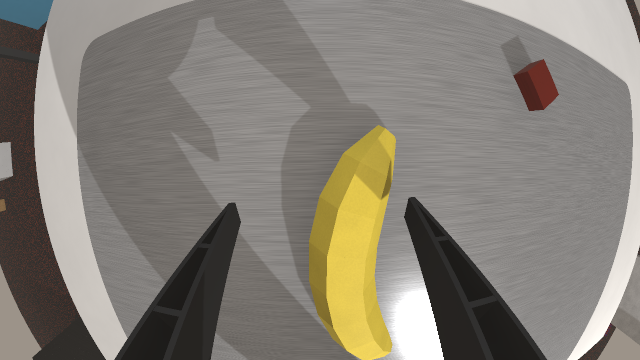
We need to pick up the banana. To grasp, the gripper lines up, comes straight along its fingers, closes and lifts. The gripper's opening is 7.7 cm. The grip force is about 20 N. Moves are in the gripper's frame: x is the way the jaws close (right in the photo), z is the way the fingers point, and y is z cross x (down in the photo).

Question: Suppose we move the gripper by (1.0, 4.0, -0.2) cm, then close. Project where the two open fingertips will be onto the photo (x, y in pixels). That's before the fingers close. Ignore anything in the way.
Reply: (272, 268) and (408, 262)

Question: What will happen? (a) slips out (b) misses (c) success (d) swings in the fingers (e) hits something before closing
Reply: c

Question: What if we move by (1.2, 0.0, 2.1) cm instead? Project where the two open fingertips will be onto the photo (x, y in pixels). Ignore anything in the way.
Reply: (270, 186) and (415, 181)
